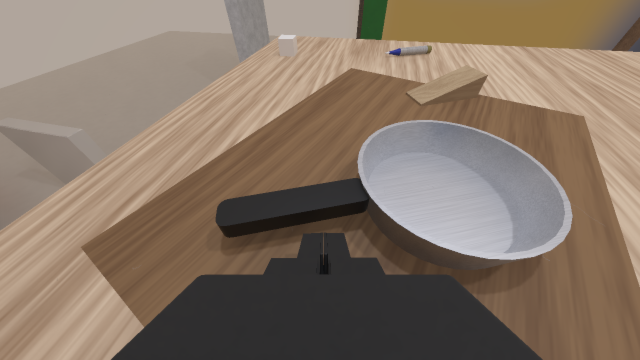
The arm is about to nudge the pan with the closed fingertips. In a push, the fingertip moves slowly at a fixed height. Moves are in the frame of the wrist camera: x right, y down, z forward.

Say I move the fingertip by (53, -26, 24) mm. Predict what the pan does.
It slides along with almost no turn.
